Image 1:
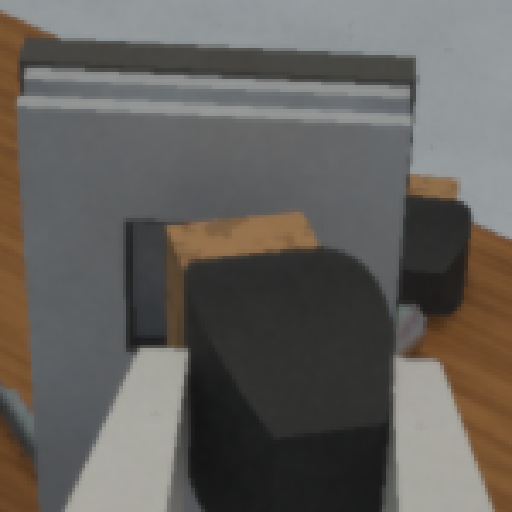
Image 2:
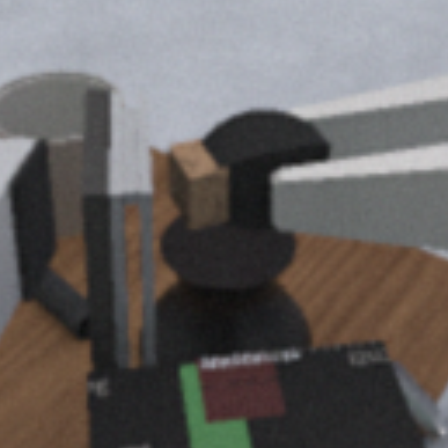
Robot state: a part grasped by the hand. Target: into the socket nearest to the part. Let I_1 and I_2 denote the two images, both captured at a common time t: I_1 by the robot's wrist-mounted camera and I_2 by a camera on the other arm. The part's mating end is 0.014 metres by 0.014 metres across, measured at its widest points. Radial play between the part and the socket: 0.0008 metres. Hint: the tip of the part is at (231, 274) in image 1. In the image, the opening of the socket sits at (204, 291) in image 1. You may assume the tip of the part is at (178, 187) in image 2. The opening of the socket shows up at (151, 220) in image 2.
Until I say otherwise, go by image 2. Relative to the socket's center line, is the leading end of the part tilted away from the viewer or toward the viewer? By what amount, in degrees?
14° toward

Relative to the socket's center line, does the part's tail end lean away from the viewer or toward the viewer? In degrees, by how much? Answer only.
14° away

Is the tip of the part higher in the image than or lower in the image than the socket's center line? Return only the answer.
higher

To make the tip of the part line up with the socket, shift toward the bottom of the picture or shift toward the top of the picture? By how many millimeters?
7.0 mm down

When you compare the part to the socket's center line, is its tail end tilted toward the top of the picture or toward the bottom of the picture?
up

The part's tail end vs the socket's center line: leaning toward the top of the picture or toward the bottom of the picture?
up
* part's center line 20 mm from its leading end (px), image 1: (282, 387)
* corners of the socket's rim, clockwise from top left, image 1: (130, 225), (279, 232), (274, 353), (132, 347)
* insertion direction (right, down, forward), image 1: [0.00, -0.63, 0.78]
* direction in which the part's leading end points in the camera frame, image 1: [-0.29, -0.62, 0.73]
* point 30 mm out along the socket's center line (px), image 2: (284, 213)
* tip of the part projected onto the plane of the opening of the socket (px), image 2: (150, 188)
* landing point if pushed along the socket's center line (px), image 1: (234, 241)
